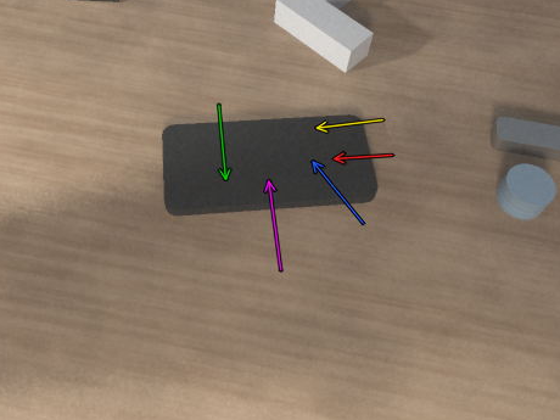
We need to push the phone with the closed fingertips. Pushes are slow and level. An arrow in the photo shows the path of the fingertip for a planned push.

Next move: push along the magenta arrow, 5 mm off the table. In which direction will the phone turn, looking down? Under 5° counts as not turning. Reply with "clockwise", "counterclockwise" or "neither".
neither
